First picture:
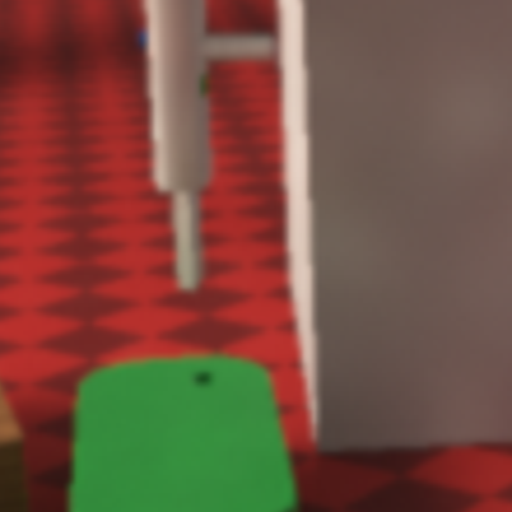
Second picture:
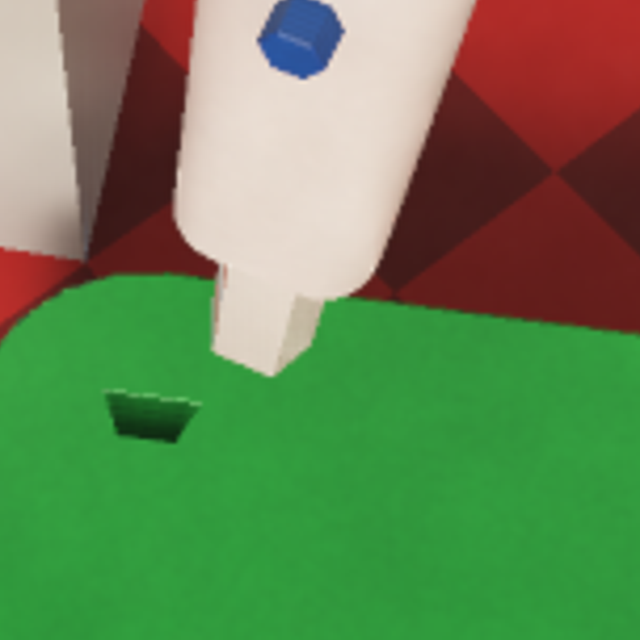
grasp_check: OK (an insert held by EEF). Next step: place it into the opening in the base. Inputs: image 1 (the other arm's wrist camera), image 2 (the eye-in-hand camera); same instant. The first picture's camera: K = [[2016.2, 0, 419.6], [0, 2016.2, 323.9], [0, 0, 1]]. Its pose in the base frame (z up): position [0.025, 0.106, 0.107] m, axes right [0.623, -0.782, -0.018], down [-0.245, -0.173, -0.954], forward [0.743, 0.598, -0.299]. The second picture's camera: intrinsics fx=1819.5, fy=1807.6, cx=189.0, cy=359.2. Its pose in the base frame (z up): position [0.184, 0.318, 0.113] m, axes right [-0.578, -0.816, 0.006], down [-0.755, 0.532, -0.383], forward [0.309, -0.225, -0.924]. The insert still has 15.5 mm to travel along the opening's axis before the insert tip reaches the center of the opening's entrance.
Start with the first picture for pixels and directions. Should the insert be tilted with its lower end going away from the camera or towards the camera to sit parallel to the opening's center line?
Towards
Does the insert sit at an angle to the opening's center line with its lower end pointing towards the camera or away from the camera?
Away
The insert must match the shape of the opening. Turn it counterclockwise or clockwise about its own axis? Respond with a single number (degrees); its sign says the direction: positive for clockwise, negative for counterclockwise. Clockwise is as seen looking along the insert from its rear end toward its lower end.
-16
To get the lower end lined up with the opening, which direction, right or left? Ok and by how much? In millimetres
Right, 1 mm
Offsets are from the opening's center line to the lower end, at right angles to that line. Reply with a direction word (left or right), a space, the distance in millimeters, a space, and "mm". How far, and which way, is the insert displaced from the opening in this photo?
left 1 mm
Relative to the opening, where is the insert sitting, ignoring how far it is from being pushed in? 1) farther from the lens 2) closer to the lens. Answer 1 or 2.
2
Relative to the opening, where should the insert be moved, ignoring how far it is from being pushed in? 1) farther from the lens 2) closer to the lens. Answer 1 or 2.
1
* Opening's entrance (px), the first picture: (203, 378)
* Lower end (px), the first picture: (190, 283)
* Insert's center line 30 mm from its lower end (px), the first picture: (179, 67)
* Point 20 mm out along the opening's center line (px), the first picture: (196, 241)
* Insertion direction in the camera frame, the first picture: [0.02, 0.95, 0.30]
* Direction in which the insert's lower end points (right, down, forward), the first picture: [0.01, 0.94, 0.35]
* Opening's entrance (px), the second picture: (149, 417)
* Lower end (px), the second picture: (251, 345)
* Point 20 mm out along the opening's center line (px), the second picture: (142, 268)
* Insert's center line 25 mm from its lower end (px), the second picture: (314, 81)
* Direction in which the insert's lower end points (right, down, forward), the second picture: [-0.06, 0.38, 0.92]
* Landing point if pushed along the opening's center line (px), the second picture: (241, 451)
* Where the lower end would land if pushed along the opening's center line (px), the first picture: (195, 391)
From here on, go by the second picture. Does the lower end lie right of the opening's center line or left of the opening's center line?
Right
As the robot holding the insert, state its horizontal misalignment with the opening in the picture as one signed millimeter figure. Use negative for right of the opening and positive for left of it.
-5 mm
